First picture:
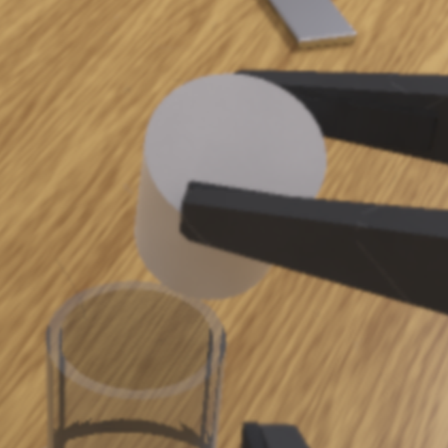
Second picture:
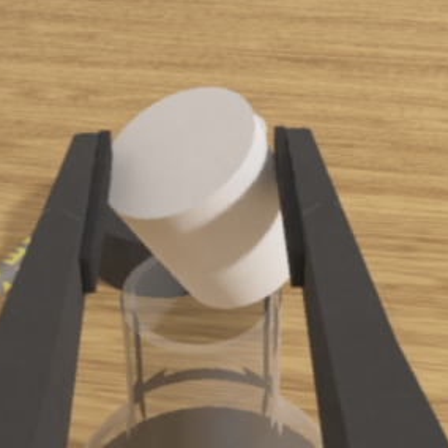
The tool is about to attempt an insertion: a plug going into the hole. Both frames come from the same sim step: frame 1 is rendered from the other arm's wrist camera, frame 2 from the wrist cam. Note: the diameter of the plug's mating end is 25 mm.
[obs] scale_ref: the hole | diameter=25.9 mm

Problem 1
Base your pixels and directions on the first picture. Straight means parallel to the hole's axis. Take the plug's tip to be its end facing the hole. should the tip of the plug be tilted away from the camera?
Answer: no
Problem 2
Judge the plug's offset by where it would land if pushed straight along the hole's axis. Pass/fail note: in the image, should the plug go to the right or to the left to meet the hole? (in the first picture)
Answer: To the left
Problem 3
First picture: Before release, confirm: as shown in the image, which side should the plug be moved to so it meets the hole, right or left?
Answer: Left
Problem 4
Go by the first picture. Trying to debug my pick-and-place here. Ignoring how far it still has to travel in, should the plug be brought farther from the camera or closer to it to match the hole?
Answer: Closer
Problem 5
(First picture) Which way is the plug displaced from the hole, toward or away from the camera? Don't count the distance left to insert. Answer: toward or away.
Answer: away
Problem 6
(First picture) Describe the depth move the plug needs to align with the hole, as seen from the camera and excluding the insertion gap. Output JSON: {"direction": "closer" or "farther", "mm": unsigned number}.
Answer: {"direction": "closer", "mm": 5.7}
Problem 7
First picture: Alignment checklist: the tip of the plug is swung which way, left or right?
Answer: left
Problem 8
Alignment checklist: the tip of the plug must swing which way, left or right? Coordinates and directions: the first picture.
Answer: right
